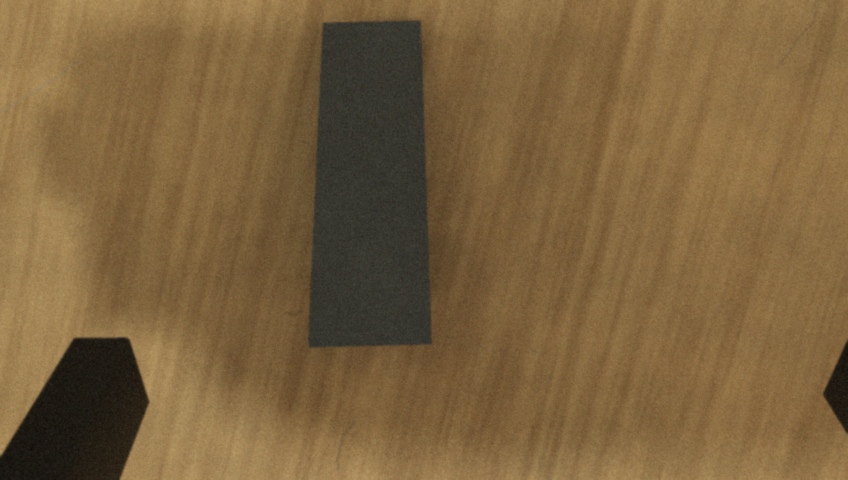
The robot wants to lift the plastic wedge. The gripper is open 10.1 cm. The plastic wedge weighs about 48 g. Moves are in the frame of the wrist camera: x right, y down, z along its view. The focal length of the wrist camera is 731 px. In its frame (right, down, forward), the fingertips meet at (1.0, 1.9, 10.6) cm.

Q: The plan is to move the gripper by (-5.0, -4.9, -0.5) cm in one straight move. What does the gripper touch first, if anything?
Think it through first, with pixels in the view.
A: Path of the gripper's tip: (490, 367) to (127, 18)
Height above the table: 9.7 cm to 9.7 cm
Nothing is in the way.
Answer: Nothing
